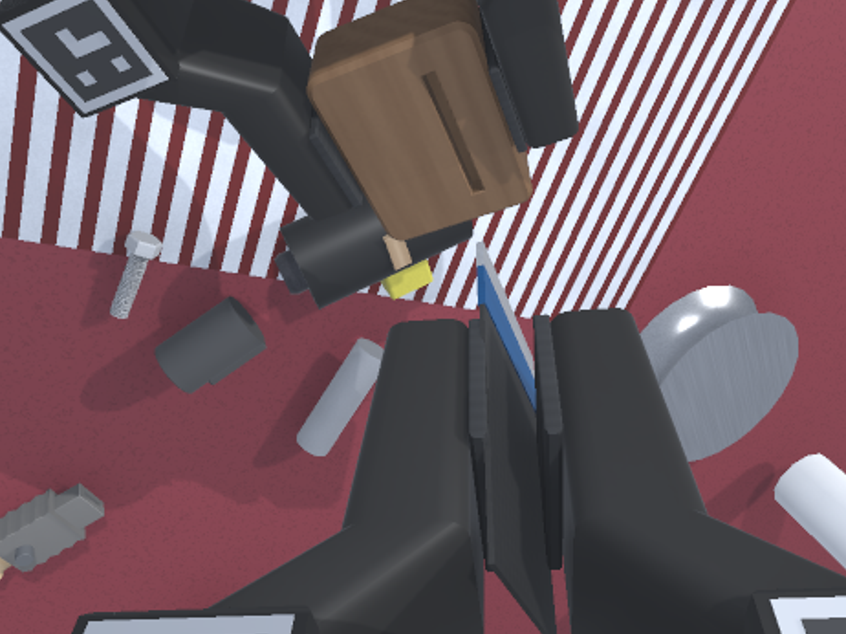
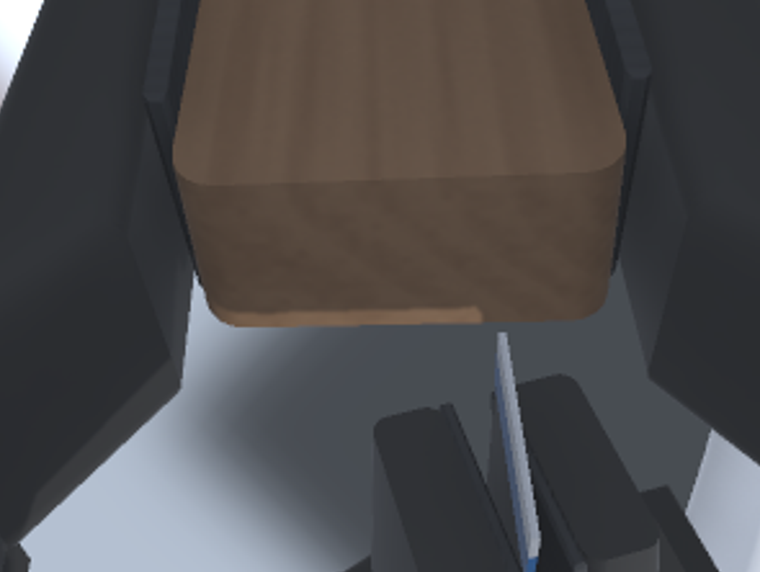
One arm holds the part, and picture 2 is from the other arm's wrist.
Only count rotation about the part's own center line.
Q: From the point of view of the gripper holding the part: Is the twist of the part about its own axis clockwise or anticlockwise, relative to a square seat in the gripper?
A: anticlockwise
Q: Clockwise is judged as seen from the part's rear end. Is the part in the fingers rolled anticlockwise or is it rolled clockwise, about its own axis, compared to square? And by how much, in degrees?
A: 14° anticlockwise
